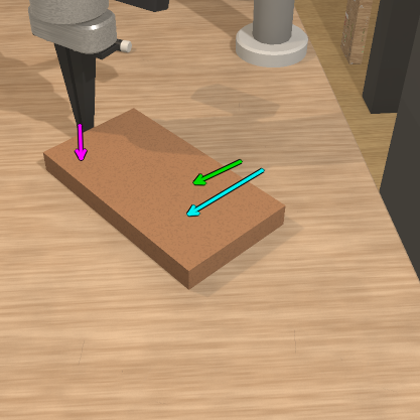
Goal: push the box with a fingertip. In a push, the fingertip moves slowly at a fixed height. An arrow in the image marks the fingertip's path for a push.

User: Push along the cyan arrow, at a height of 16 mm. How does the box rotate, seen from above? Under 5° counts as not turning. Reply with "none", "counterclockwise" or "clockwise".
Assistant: clockwise
